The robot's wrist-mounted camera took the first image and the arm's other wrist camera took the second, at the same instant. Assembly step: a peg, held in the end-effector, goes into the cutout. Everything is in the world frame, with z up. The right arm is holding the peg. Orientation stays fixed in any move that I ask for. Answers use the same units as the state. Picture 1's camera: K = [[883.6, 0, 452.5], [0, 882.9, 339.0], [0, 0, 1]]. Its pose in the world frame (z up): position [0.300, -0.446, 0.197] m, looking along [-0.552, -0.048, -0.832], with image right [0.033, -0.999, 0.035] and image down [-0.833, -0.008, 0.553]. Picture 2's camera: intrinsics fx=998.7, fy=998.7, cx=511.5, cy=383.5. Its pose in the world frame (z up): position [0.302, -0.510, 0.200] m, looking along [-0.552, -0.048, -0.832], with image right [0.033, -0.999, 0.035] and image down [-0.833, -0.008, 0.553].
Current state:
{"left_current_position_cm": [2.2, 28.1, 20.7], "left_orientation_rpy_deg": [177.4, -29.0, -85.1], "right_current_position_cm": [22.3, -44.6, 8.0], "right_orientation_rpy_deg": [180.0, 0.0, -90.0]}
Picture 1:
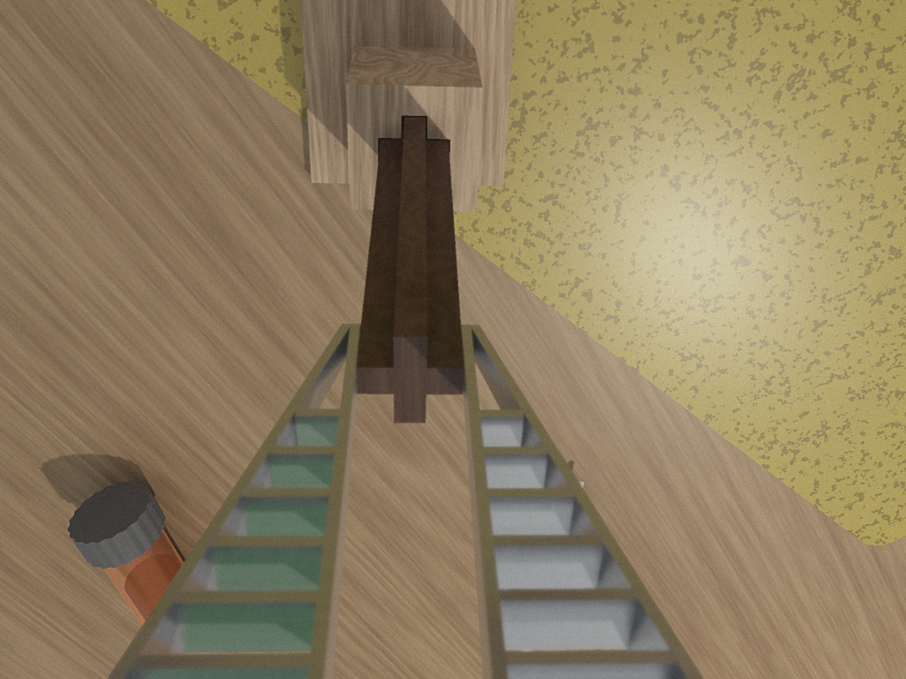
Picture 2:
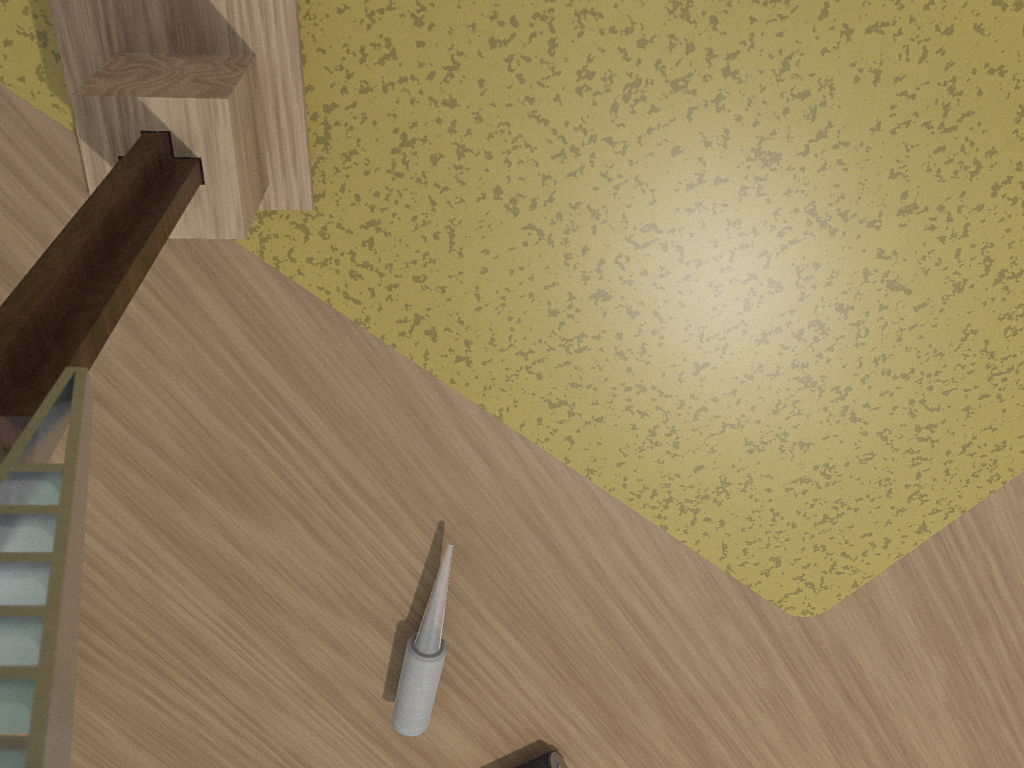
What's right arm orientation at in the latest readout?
[180.0, 0.0, -90.0]

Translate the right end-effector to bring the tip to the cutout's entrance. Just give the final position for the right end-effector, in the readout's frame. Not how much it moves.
[22.3, -44.6, 8.0]
